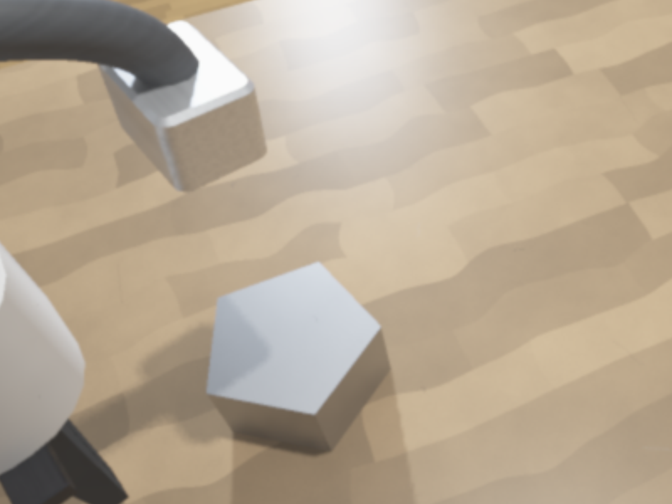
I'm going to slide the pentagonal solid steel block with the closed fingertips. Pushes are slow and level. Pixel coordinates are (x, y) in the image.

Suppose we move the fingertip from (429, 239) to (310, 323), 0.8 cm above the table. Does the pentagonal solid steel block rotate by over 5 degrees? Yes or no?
Yes
